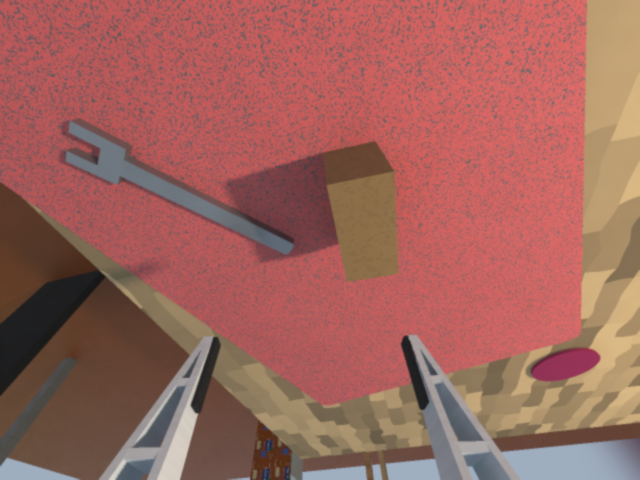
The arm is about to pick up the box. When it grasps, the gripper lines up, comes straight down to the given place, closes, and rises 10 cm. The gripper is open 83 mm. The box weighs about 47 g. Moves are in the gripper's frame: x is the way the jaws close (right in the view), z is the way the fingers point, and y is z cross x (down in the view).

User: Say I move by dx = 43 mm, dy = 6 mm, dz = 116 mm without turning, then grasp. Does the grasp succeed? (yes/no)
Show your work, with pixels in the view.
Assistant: Open fingertips: (314, 216) and (414, 217)
Their height above the table: 15 mm
Way in: clear.
The fingers overlap it by 42 mm from their tips.
Width at the pads: 41 mm
Once gripped, the pads press on it about 15° from head-on.
Weight: about 47 g
Center of mass: (360, 212), 12 mm horizontally from the middle of where it's gripped
The pads can hold that.
Answer: yes
